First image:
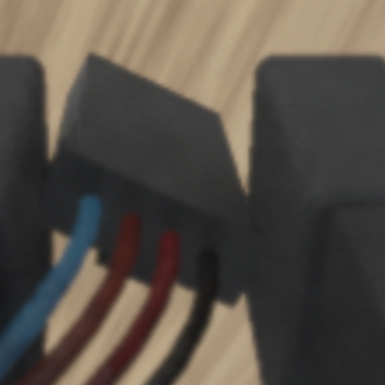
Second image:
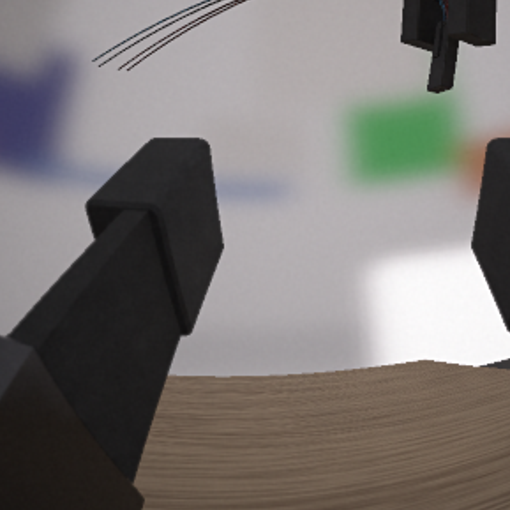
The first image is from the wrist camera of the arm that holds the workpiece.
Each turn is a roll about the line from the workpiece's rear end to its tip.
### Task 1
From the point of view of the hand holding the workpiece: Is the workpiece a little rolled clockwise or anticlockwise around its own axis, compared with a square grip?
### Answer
clockwise

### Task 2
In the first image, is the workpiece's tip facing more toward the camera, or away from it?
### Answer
away

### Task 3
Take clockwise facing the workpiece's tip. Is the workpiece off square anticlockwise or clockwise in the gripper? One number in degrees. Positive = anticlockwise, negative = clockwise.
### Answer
+26
